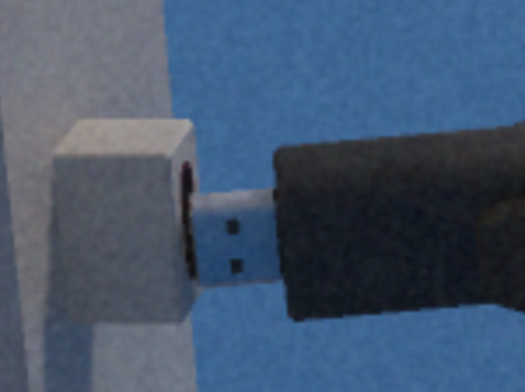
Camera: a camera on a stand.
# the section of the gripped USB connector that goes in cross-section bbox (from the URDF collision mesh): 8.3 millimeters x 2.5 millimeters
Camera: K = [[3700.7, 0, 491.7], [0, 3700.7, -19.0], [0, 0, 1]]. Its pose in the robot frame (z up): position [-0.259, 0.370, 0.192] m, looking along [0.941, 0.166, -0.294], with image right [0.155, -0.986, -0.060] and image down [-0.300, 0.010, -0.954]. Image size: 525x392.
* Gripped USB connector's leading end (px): (193, 242)
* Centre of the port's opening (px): (189, 220)
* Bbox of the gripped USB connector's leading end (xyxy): [188, 195, 197, 289]
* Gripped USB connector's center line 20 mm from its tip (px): (442, 220)
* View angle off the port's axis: 76 degrees

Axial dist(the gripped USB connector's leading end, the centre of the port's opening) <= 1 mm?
Yes
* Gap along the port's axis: 0.4 mm
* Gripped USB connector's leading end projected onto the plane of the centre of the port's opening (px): (187, 242)
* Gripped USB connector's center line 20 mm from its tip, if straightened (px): (439, 242)

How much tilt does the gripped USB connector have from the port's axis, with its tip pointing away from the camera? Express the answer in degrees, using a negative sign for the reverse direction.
-12

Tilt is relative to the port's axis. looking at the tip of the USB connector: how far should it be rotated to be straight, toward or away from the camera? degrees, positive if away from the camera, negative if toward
+12°

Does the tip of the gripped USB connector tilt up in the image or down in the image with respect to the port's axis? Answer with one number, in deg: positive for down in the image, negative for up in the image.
5

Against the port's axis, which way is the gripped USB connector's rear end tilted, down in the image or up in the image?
Up

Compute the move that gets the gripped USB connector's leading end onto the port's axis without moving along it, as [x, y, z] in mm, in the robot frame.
[1.1, 0.0, 1.4]

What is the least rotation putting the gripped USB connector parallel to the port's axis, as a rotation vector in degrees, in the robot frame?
[1, 0, -13]

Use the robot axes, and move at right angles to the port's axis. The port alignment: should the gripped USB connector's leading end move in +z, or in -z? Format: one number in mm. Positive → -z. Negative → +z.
-1.4

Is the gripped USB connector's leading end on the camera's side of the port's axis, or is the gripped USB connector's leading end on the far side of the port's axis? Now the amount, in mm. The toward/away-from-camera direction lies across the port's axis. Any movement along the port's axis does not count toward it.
Camera's side, 0.5 mm

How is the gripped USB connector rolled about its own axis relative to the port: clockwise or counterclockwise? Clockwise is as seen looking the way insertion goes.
Counterclockwise

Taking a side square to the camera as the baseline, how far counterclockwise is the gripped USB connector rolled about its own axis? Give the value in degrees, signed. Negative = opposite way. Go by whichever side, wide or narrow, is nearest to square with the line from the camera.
29

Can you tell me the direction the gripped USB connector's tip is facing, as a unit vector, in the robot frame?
[-0.22, 0.97, -0.01]

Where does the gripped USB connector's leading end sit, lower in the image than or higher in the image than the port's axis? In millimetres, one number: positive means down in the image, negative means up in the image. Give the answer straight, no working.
1.8
